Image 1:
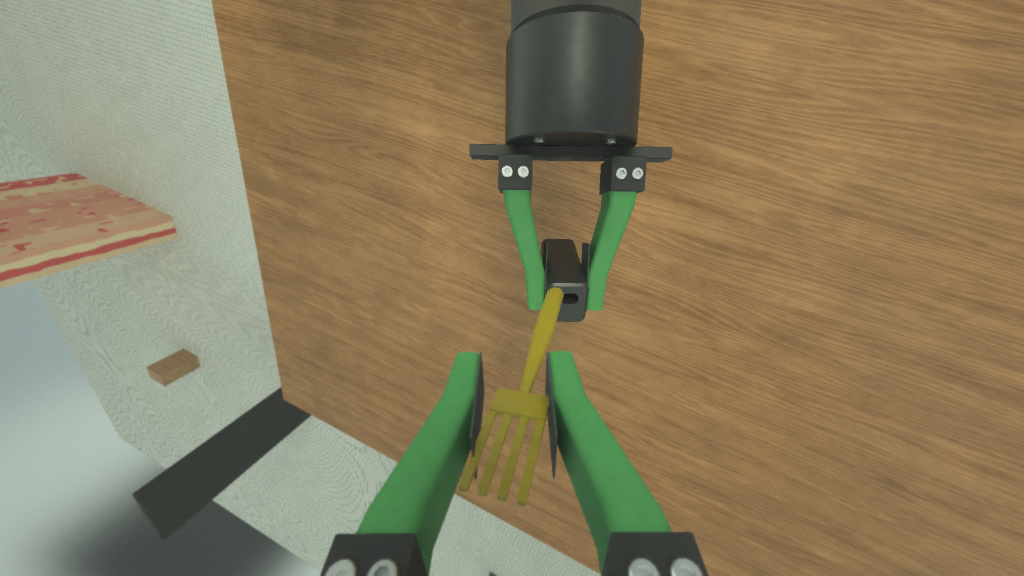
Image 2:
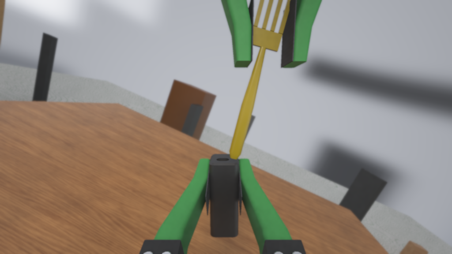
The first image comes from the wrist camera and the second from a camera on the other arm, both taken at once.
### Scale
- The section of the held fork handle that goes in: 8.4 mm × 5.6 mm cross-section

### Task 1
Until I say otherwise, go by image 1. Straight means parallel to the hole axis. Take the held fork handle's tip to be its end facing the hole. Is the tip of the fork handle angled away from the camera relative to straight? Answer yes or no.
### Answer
yes

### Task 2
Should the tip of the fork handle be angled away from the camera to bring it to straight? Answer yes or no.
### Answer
no

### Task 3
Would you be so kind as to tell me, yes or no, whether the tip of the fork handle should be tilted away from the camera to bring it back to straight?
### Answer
No

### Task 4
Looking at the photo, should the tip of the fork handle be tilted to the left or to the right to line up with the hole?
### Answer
To the left.

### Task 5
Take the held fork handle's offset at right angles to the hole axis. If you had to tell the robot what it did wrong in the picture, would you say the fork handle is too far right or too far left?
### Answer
I'd say it's too far left.

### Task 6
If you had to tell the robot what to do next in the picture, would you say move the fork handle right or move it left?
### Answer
I'd say move it right.

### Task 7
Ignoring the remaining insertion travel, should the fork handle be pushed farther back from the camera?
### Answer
Yes.
